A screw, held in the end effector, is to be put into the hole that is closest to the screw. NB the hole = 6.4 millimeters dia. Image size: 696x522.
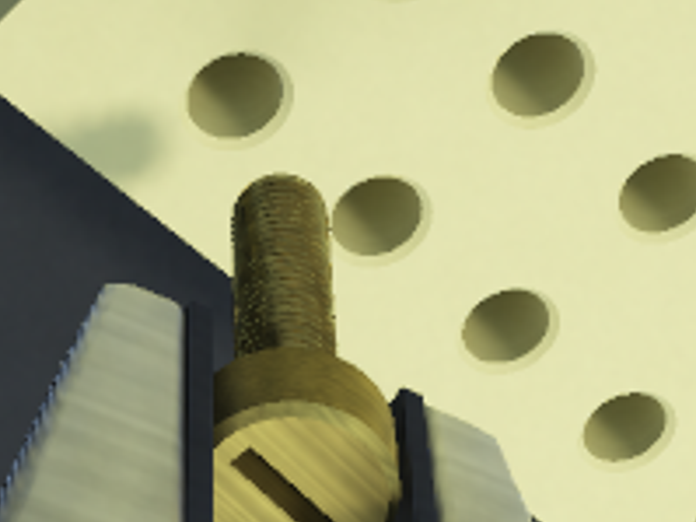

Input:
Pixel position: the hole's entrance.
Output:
[236, 101]
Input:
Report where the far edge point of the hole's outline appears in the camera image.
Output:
[251, 139]
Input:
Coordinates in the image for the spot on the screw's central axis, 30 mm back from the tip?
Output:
[290, 490]
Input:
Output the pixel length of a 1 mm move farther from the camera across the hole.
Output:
13.0
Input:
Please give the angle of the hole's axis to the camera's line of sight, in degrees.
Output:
34°
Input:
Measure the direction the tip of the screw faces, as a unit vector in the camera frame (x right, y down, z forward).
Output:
[-0.02, -0.55, 0.83]
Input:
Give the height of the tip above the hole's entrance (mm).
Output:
13 mm
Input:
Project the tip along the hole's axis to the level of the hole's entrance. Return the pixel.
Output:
[235, 99]
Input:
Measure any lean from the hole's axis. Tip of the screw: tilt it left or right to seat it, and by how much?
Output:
Left by 9°
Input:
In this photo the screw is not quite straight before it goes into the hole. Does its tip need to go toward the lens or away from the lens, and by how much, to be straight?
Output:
Toward the lens, 9°
